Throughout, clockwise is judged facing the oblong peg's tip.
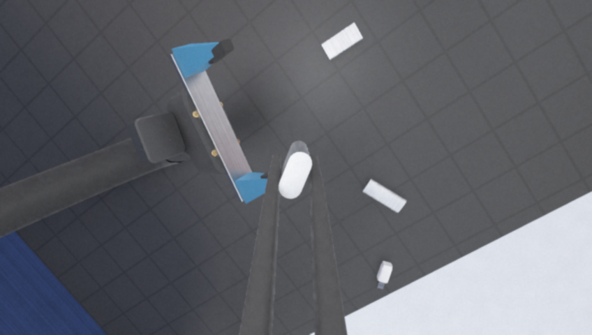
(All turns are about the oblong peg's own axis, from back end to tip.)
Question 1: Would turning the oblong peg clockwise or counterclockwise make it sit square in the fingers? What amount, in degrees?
21° clockwise
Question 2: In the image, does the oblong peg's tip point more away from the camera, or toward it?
Away
